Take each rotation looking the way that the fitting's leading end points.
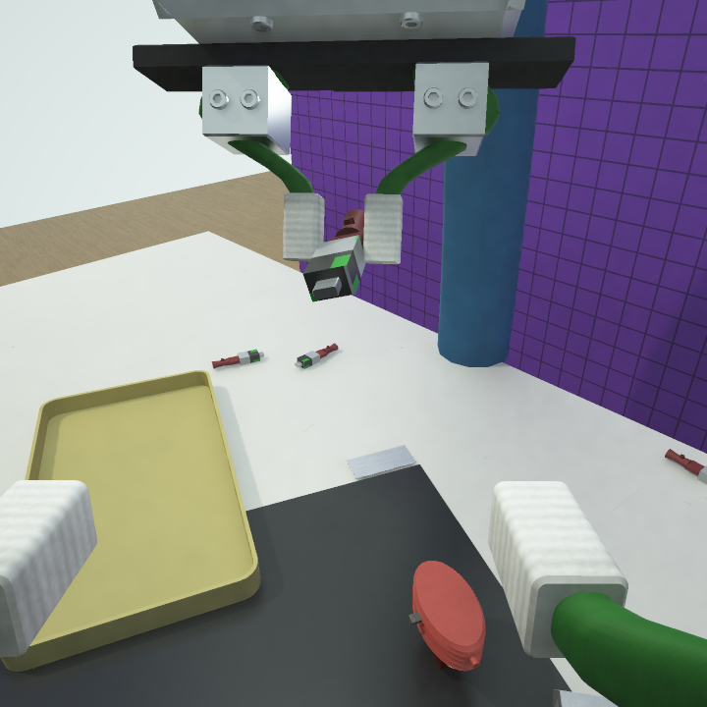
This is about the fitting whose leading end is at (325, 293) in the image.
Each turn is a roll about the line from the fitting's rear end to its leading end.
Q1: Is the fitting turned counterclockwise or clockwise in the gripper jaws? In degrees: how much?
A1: Clockwise, 14°
